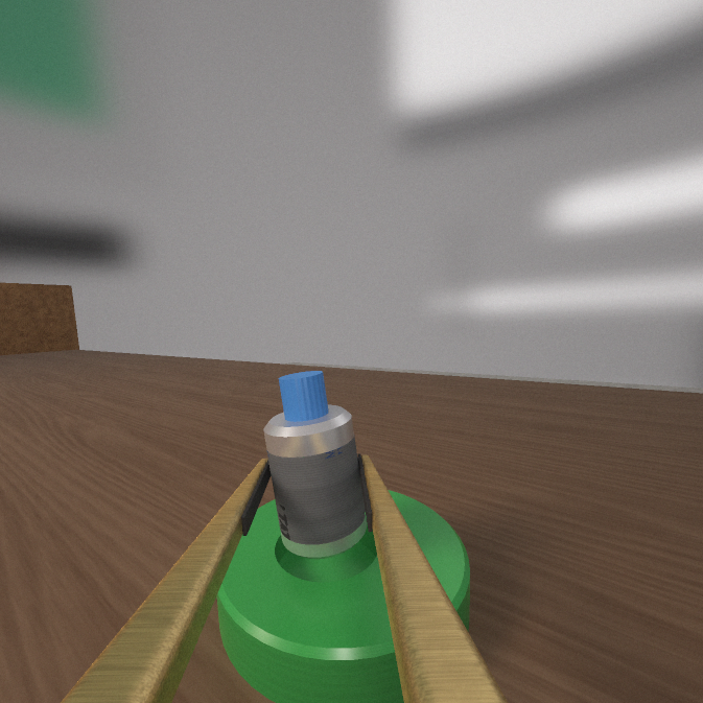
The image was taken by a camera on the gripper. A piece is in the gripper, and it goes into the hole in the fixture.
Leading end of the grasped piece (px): (325, 534)
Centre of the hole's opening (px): (326, 543)
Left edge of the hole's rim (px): (275, 546)
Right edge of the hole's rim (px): (377, 540)
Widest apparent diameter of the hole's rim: 104 px
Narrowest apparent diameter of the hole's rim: 67 px
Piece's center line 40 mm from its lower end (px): (305, 407)
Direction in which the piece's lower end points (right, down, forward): [0.14, 0.98, 0.11]
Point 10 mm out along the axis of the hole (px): (325, 514)
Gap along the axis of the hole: 5.9 mm
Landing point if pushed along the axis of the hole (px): (326, 552)

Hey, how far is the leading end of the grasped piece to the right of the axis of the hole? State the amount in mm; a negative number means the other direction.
-0.3

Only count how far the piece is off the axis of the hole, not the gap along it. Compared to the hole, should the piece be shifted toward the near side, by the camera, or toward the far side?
Toward the far side, 4.1 mm.

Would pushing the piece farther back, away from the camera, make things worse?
No

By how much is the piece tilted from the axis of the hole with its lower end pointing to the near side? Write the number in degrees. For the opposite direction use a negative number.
1.0
